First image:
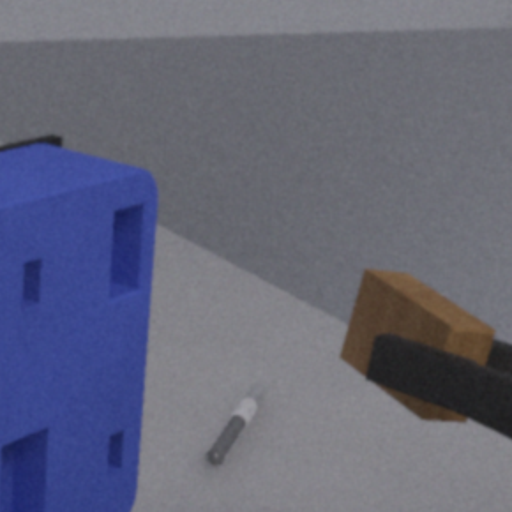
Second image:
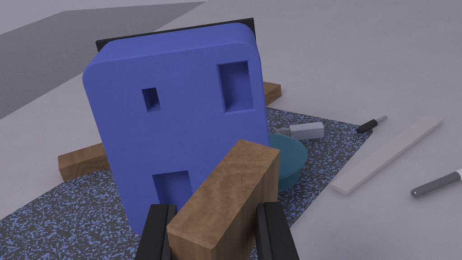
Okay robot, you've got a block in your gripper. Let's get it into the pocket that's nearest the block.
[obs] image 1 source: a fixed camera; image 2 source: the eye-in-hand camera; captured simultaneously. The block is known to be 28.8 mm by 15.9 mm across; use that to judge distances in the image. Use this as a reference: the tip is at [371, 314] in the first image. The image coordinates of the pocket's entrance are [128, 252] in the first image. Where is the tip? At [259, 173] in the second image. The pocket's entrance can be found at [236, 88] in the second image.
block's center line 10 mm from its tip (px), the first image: [388, 326]
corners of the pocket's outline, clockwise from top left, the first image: [116, 213], [146, 204], [140, 290], [110, 301]
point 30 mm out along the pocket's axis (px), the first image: [203, 274]
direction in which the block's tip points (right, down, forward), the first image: [-0.44, -0.45, 0.78]
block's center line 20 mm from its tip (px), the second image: [236, 206]
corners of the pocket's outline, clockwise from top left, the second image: [218, 66], [247, 61], [253, 109], [225, 113]
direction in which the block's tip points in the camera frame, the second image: [0.46, -0.51, 0.73]
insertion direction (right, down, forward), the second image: [-0.02, -0.47, 0.88]
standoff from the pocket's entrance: 88.4 mm
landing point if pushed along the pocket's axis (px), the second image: [247, 86]
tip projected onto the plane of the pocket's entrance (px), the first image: [139, 248]
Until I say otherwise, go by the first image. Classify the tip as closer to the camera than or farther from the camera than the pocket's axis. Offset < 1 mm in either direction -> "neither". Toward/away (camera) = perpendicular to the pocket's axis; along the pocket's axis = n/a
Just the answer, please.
farther
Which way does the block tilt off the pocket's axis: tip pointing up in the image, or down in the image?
up
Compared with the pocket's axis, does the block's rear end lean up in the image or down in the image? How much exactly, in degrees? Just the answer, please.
12° down
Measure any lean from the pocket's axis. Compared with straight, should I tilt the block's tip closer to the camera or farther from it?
Closer to the camera.
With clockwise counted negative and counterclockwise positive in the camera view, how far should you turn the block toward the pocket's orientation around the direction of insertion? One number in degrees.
+8°
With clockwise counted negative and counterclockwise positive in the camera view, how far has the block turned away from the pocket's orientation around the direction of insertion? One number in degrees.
-8°
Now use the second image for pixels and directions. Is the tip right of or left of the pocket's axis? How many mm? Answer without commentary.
6.2 mm right
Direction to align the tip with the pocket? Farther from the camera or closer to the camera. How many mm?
0.3 mm farther
